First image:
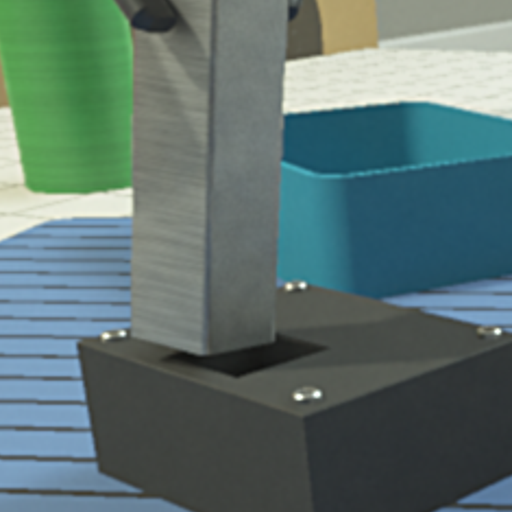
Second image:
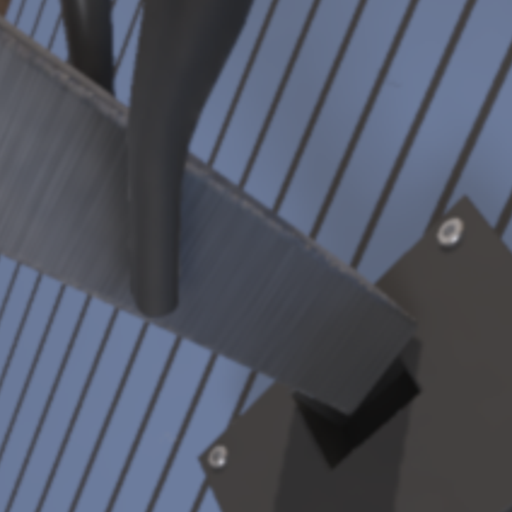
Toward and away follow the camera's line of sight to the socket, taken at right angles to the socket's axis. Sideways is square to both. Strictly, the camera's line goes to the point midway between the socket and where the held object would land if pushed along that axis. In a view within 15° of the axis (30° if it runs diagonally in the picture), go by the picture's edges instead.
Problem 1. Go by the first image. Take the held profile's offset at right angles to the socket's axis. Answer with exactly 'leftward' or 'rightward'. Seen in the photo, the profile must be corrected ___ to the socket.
rightward
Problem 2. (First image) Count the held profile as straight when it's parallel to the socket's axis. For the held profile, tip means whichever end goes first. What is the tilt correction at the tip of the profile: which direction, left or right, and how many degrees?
Right, 9°
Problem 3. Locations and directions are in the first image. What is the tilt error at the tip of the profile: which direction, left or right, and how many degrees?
Left, 9°
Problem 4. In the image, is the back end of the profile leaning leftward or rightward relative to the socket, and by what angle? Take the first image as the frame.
Rightward, 9°
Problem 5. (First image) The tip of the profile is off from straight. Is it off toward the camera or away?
toward
